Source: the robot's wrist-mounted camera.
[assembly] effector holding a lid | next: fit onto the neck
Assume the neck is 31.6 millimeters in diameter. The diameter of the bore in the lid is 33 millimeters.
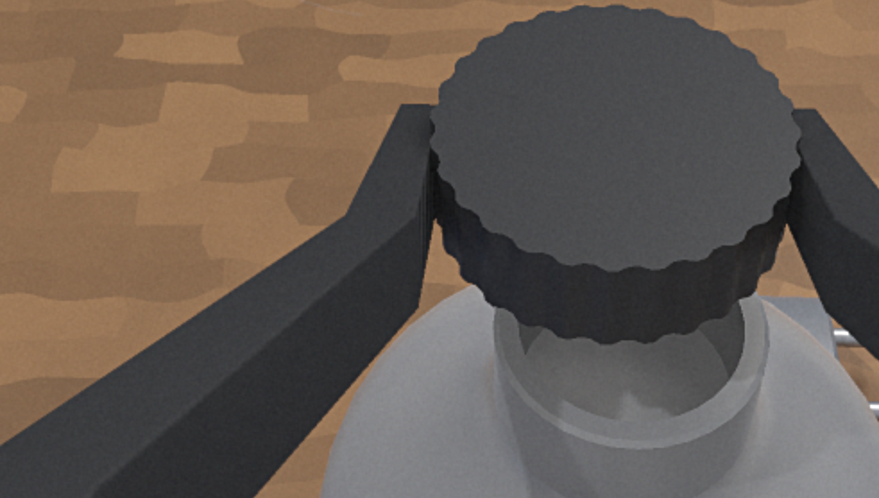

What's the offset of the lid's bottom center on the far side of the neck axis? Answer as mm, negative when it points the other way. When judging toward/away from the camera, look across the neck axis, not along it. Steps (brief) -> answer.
Bottom at [609, 198], neck at [631, 321]
Gap along the axis ≈ 15.2 mm
Pushed straight on, it lands at [603, 283]
Its miss has a component of 34.4 px farther from the camera
Scale that way ≈ 7.05 px/mm
Offset = 34.4 / 7.05 = 4.9 mm
Answer: 4.9

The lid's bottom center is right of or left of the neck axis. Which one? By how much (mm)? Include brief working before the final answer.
Bottom at [609, 198], neck at [631, 321]
Gap along the axis ≈ 15.2 mm
Pushed straight on, it lands at [603, 283]
Its miss has a component of 31.7 px left
Scale that way ≈ 8.65 px/mm
Offset = 31.7 / 8.65 = 3.7 mm
Answer: left, 3.7 mm

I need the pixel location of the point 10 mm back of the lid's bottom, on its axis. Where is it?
[614, 134]

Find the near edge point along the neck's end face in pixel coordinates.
[622, 439]

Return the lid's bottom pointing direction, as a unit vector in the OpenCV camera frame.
[-0.02, 0.73, 0.69]

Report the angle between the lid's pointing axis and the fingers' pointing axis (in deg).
66°

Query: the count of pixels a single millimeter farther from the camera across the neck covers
7.2

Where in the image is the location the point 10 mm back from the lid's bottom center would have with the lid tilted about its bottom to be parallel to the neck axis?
[614, 134]

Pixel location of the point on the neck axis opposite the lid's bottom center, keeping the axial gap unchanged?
[640, 236]

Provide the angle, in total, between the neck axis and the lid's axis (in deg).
0°
